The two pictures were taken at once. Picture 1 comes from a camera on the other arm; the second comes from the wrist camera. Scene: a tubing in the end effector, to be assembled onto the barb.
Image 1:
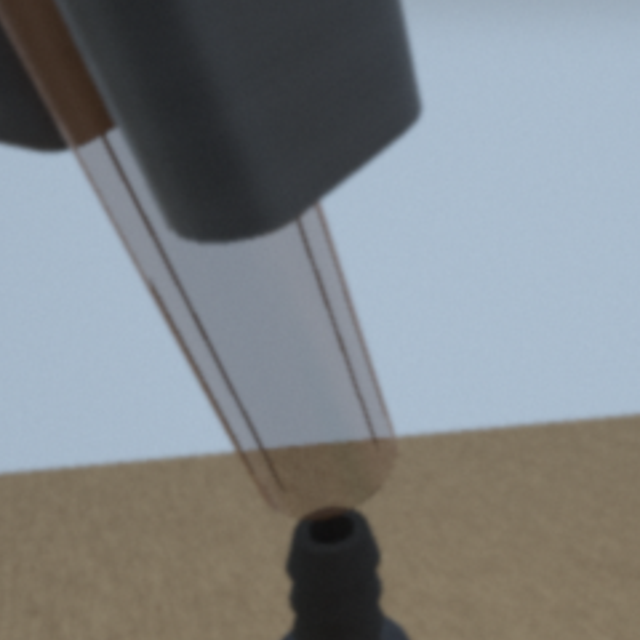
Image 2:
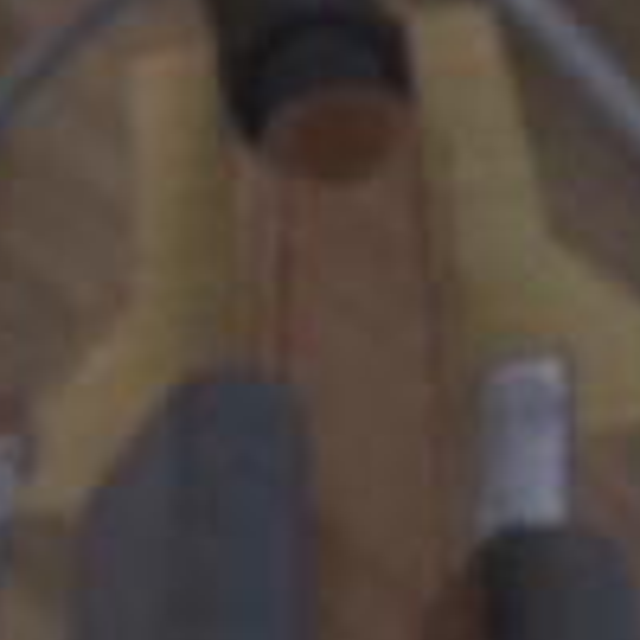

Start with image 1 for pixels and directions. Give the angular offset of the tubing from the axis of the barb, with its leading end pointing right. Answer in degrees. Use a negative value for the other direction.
12

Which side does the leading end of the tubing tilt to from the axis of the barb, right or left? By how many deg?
right, 12 degrees

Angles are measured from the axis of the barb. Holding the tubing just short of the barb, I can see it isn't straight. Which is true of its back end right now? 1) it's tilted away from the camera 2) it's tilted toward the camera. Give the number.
2

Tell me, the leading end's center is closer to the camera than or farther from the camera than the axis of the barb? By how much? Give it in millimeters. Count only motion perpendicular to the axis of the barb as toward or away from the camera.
farther, 0.1 mm
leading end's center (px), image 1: (326, 458)
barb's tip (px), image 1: (331, 528)
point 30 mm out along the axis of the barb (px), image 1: (305, 198)
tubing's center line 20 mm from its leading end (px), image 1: (253, 286)
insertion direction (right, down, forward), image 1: [0.00, 0.94, 0.35]
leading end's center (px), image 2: (352, 162)
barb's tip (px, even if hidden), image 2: (340, 136)
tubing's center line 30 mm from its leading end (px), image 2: (358, 502)
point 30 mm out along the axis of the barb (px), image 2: (393, 265)
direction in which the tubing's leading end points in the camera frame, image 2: [0.00, -0.46, 0.89]
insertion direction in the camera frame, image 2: [-0.09, -0.09, 0.99]
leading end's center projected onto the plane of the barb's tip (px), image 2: (341, 135)
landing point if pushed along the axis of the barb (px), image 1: (332, 528)
